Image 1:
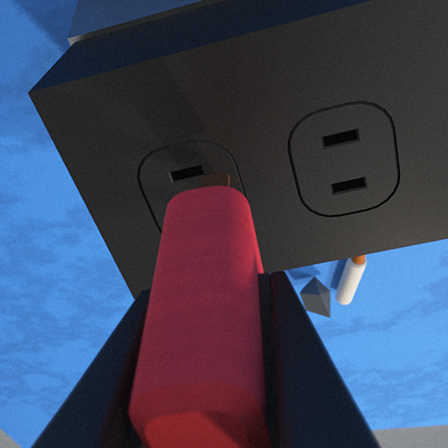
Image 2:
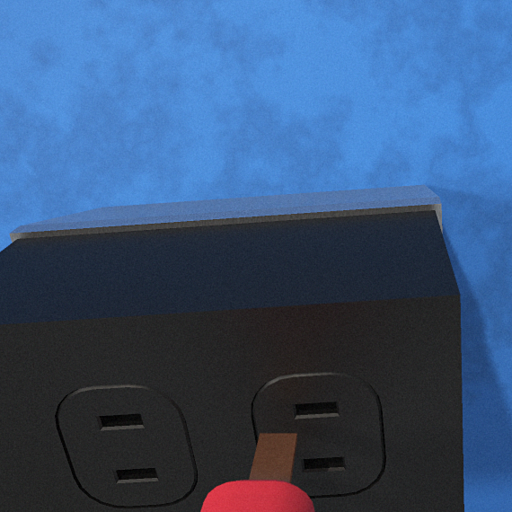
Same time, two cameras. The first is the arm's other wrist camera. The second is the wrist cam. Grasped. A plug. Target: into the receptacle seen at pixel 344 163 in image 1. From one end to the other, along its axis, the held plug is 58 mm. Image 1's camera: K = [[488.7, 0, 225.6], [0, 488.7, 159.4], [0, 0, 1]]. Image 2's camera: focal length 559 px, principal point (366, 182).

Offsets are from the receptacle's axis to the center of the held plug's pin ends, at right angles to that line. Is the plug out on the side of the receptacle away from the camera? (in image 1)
Yes

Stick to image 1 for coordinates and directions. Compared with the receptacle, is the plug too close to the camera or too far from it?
Too far

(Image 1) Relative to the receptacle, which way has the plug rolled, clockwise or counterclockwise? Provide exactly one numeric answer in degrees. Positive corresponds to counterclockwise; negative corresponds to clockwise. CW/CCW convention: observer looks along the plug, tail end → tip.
-4

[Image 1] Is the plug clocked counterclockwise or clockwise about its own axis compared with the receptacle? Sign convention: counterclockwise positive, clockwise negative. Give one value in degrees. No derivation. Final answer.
-4

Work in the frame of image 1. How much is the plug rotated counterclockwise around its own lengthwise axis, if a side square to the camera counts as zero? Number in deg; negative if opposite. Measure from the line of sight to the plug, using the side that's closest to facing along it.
13

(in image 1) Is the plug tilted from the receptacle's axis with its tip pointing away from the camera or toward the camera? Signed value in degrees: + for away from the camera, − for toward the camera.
-1
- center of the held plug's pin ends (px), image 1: (220, 199)
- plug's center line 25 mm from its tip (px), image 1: (218, 281)
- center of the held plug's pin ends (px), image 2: (280, 464)
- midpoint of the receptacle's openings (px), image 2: (128, 449)
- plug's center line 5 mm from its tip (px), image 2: (276, 488)
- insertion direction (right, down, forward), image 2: [0.00, -0.35, 0.94]
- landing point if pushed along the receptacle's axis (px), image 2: (284, 443)
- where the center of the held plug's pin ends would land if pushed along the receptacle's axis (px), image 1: (220, 188)

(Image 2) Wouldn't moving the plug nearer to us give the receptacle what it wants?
No

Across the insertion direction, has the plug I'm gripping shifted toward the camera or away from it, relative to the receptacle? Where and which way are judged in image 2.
It has shifted toward the camera.

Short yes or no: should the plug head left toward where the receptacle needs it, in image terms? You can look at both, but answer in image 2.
Yes

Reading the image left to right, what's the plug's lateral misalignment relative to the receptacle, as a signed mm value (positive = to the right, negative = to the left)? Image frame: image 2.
+26.4 mm
